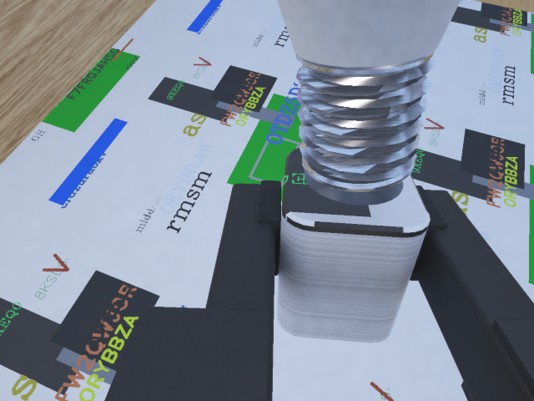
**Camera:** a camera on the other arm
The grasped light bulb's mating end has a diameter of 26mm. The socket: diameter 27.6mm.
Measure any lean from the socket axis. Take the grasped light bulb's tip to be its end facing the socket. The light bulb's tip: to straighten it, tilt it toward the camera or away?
Toward, by 5°.

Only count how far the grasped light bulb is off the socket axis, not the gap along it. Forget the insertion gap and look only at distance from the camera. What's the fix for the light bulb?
Move it away from the camera.

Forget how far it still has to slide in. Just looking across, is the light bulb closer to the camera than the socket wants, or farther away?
closer

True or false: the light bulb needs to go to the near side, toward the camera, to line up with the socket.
False

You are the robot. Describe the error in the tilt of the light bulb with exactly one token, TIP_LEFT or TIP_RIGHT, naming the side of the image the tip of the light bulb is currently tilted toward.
TIP_RIGHT
